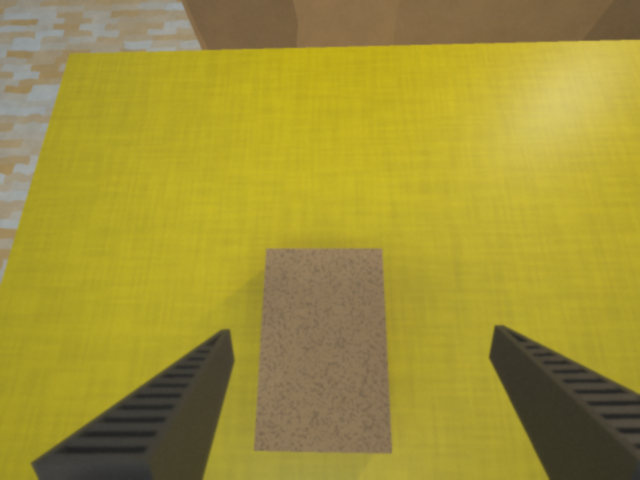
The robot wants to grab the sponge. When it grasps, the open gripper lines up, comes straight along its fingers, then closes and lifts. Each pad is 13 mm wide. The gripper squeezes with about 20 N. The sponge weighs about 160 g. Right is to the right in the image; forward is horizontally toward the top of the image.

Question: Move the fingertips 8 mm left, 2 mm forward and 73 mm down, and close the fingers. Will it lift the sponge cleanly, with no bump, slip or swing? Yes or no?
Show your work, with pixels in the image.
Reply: Open fingertips: [254, 345] and [417, 343]
Their height above the table: 20 mm
Way in: clear.
The fingers overlap it by 17 mm from their tips.
Width at the pads: 66 mm
Once gripped, the pads press on it head-on.
Weight: about 160 g
Center of mass: [323, 342]
The pads can hold that.
Answer: Yes
